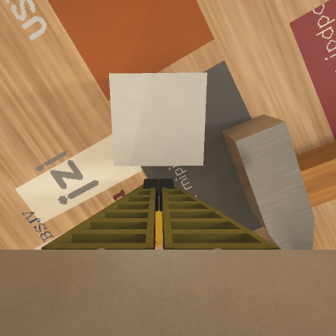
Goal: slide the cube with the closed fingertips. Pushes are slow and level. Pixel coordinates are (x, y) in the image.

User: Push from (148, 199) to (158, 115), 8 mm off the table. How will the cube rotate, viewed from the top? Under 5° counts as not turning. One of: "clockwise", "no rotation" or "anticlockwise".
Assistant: no rotation
